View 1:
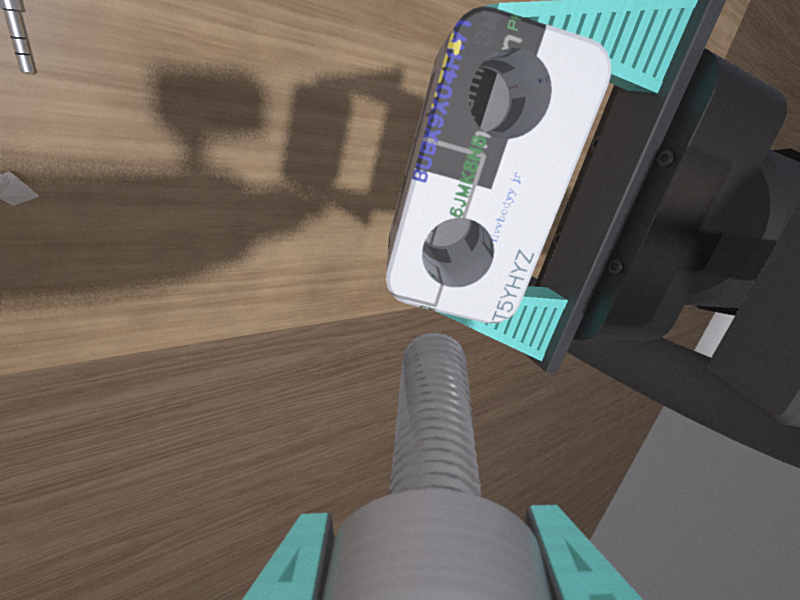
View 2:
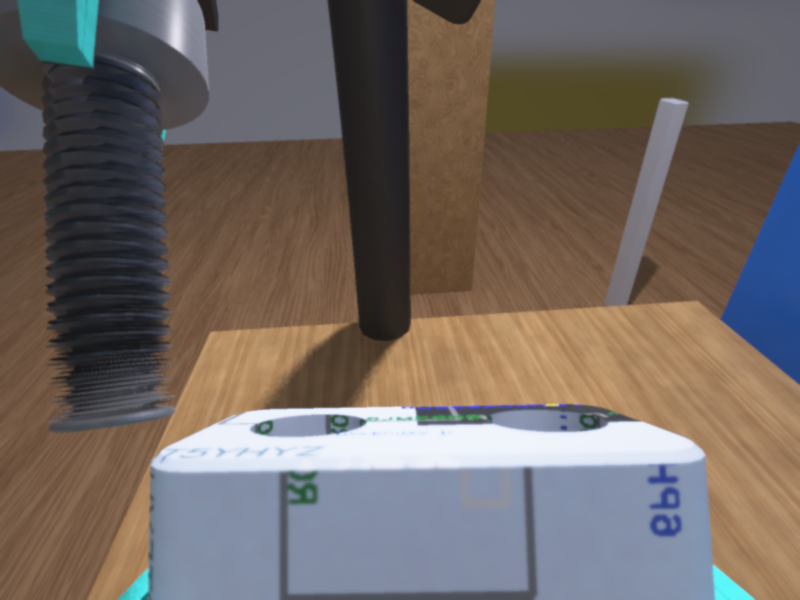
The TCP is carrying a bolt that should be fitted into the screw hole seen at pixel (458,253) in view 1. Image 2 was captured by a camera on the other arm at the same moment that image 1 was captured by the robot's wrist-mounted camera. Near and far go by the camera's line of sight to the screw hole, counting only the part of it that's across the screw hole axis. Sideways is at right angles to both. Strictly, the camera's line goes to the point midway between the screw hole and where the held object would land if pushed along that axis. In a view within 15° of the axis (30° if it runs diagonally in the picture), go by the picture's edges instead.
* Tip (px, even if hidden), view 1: (434, 357)
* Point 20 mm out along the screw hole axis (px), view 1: (471, 283)
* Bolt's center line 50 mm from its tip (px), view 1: (435, 542)
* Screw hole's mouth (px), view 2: (309, 424)
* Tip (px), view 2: (116, 422)
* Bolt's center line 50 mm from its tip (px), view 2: (105, 100)
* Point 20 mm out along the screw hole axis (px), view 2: (309, 289)
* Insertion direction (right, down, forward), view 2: [0.02, 1.00, -0.08]
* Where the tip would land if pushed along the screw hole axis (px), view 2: (116, 431)
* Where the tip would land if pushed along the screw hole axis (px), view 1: (433, 355)
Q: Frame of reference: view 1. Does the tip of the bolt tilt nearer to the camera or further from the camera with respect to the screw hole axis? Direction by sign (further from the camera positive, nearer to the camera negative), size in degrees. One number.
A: -3
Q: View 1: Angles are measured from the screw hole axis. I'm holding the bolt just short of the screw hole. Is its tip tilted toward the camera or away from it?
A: Toward the camera.
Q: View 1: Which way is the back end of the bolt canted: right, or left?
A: It's canted left.
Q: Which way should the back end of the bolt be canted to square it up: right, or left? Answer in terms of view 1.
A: It should be canted right.
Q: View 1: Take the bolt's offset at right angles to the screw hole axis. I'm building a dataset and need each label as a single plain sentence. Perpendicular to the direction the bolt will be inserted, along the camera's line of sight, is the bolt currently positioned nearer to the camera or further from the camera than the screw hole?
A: It is positioned further from the camera.
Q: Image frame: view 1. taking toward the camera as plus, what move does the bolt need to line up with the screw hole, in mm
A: +24.8 mm
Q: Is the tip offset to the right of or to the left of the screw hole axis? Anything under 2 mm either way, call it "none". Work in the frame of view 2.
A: Left
